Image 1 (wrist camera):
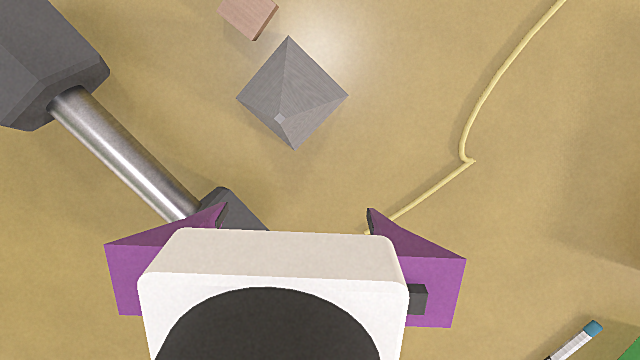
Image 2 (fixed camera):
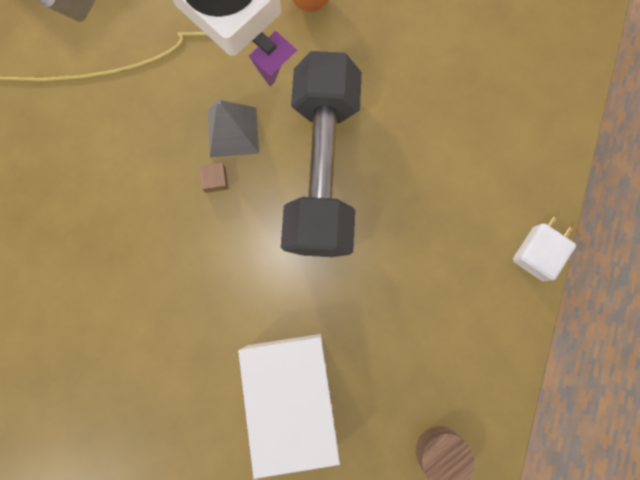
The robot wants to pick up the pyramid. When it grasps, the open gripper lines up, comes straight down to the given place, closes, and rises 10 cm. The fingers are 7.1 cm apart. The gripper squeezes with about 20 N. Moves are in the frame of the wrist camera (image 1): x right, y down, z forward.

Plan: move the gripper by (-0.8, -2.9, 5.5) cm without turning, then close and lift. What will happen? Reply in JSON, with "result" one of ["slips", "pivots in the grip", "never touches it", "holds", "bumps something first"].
{"result": "never touches it"}

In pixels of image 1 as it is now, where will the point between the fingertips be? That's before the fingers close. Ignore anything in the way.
(291, 159)

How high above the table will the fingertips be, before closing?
1.6 cm

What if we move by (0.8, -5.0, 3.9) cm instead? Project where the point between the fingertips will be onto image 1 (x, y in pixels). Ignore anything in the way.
(315, 123)

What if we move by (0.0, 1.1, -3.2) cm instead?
(292, 242)

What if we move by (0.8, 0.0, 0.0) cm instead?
(312, 209)

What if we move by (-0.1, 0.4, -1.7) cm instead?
(293, 221)
